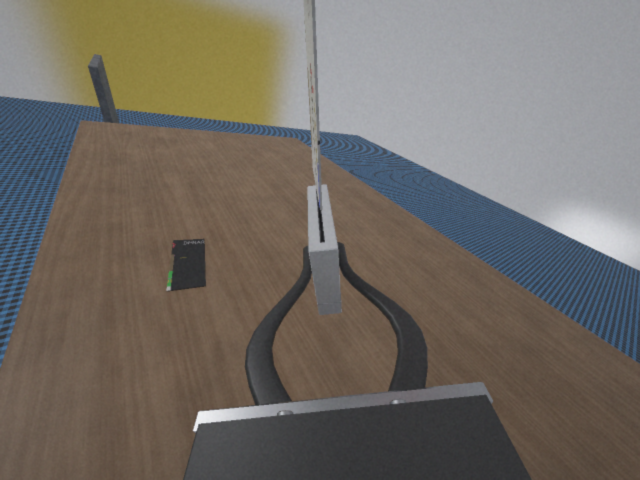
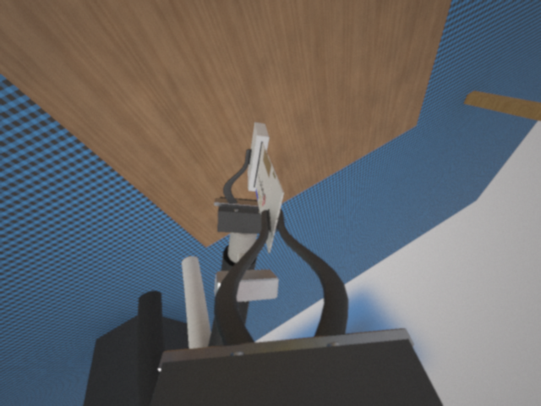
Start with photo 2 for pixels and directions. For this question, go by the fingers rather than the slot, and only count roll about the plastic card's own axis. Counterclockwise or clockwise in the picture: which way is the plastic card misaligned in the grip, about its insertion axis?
clockwise

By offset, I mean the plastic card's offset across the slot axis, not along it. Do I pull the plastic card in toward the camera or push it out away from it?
Push it out away from the camera, 3.5 mm.

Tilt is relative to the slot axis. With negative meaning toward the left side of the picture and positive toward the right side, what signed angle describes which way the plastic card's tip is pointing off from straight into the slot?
-4°

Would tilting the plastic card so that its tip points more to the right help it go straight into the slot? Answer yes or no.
yes

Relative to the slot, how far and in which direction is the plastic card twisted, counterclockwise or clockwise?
It's twisted 2° counterclockwise.

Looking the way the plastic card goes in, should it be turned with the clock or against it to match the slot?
With it

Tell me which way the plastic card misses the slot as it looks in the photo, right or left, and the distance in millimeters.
Right, 0.9 millimeters

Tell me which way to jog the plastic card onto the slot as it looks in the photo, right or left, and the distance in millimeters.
Left, 0.9 millimeters
